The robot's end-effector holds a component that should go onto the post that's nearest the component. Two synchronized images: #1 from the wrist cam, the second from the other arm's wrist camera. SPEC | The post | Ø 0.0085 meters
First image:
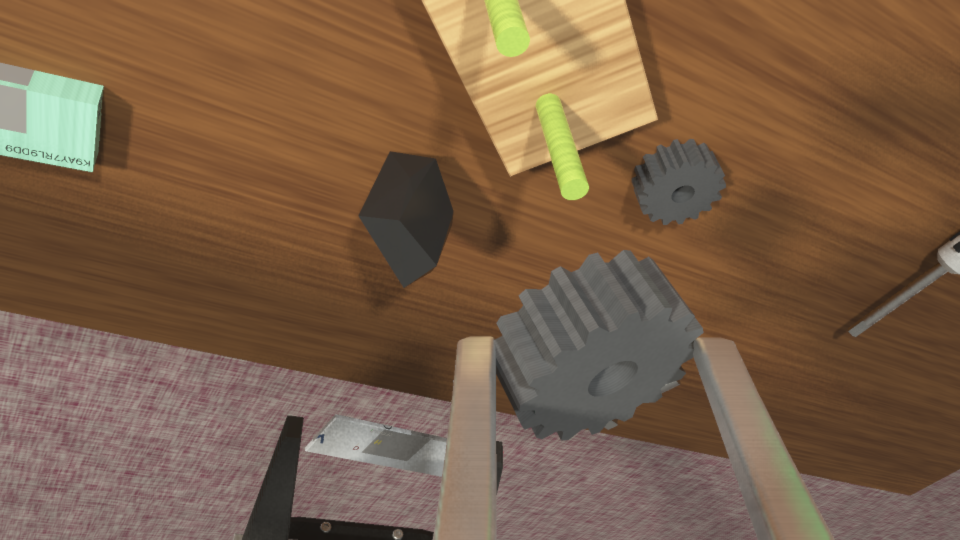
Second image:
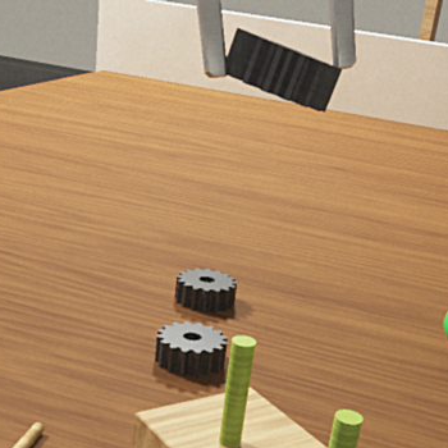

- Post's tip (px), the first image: (513, 41)
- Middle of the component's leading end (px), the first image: (577, 320)
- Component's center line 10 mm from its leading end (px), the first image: (603, 363)
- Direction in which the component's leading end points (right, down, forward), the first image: [-0.37, -0.69, 0.62]
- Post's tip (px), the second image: (244, 341)
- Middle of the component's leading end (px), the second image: (273, 91)
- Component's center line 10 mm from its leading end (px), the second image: (285, 59)
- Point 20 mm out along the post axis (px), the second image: (251, 289)
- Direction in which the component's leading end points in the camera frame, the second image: [-0.35, 0.87, 0.35]
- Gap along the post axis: 86.6 mm
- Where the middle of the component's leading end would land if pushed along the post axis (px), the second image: (238, 343)
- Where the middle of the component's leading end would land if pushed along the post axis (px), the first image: (503, 49)

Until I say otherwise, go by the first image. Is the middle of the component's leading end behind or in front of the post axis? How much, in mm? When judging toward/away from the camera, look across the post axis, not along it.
1.2 mm behind

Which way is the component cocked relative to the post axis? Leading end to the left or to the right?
Left

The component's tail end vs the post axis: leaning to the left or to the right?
Right

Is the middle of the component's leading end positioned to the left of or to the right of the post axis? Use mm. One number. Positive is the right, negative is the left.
-2.8

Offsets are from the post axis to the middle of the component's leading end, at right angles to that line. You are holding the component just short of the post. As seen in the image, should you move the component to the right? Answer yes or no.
Yes
